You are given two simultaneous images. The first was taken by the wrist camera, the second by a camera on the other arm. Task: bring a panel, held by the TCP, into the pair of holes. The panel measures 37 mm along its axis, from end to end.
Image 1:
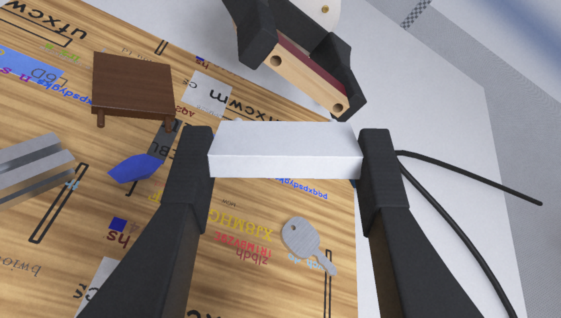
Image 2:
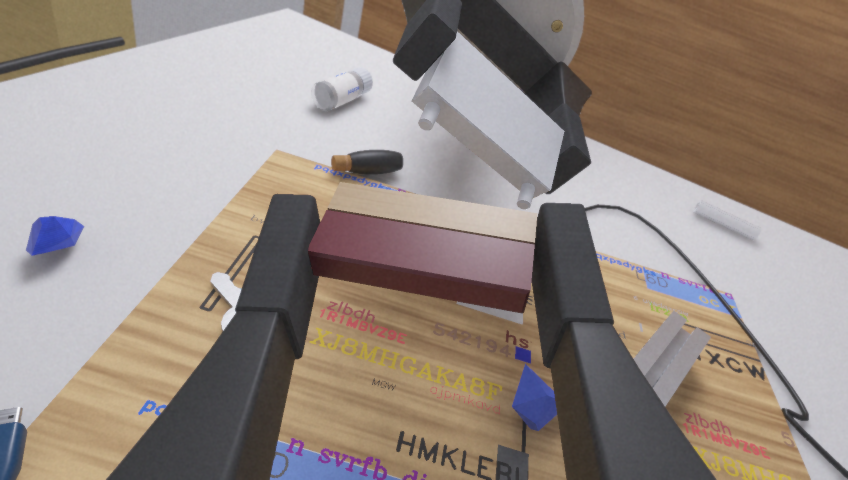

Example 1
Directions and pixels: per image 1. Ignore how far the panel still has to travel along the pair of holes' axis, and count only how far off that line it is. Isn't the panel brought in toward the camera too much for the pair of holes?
No
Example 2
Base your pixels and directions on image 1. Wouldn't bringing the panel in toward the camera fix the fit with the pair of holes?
Yes
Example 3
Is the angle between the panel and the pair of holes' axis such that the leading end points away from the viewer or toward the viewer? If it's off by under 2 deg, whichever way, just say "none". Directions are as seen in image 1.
Away
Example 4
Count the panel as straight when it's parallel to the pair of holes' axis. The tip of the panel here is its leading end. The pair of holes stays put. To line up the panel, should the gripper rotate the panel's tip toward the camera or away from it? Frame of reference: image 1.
Rotate the tip 10° toward the camera.
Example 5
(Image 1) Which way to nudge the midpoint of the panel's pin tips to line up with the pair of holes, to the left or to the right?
Right
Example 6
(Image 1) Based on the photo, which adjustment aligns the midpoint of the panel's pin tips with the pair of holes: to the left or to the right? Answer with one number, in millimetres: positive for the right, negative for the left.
11.3
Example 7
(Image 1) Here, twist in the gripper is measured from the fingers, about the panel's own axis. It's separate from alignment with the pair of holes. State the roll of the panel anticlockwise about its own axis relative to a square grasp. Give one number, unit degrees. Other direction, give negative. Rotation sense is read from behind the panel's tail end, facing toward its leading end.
0
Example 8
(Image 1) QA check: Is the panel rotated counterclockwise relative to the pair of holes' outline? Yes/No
Yes
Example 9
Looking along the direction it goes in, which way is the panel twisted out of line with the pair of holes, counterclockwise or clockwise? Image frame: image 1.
It's twisted 38° counterclockwise out of line.
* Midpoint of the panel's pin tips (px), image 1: [285, 122]
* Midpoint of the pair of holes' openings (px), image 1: [308, 85]
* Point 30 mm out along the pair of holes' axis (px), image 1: [311, 119]
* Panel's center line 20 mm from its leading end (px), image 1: [285, 143]
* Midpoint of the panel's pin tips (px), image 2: [476, 168]
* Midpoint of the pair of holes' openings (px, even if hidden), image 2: [435, 209]
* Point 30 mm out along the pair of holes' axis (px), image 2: [455, 138]
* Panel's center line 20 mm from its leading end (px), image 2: [491, 123]
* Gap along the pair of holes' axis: 29.0 mm
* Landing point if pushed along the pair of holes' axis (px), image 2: [461, 237]
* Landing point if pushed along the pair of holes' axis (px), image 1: [285, 89]
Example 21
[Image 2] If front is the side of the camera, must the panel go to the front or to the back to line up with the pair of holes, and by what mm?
To the front, 8.0 mm.
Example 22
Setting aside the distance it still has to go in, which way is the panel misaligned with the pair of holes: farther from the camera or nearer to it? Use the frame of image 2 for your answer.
Farther
